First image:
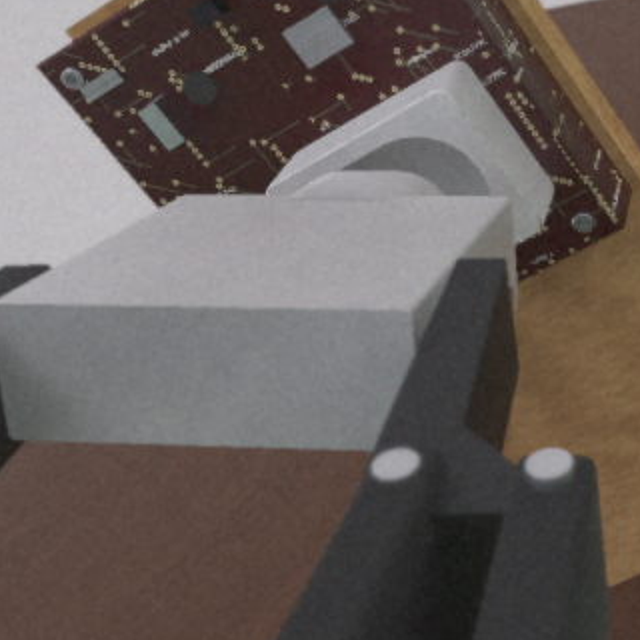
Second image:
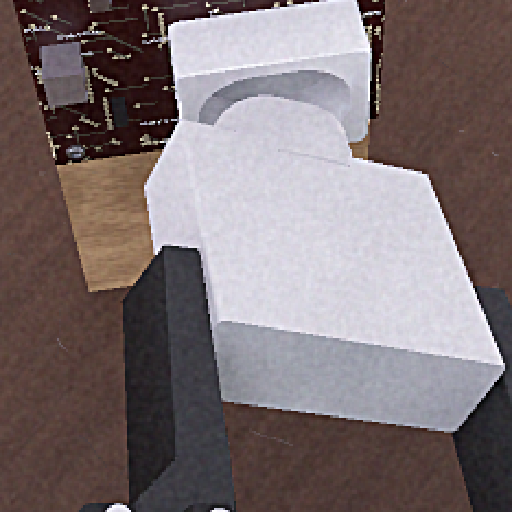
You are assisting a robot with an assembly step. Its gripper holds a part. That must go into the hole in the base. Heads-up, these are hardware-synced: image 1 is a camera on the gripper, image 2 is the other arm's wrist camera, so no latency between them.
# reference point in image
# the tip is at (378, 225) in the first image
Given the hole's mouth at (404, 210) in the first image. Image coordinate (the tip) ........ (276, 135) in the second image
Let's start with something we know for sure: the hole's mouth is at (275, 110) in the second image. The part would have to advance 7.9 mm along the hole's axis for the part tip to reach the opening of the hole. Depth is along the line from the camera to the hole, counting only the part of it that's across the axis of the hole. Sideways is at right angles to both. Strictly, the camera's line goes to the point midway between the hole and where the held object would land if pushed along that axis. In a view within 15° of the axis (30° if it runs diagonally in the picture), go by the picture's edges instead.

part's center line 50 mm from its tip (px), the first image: (240, 344)
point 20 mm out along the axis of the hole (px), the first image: (371, 267)
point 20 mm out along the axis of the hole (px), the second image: (292, 189)
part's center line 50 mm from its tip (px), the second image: (332, 332)
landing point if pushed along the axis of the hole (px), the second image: (270, 104)
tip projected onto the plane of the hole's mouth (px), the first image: (391, 203)
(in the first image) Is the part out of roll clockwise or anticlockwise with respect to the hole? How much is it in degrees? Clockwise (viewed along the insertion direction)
clockwise, 28.7 degrees
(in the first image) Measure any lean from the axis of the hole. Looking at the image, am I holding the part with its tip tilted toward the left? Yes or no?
No
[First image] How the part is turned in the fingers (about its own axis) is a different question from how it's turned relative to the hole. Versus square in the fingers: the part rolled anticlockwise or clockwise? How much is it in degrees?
clockwise, 0.3 degrees
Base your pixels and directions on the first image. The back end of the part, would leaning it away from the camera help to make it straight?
Yes
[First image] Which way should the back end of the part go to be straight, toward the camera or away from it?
Away from the camera, by 6.5°.
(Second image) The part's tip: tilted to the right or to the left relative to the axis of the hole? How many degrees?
left, 2.9 degrees
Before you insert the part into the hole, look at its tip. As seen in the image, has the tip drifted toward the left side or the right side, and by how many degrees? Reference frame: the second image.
The left side, 2.9 degrees
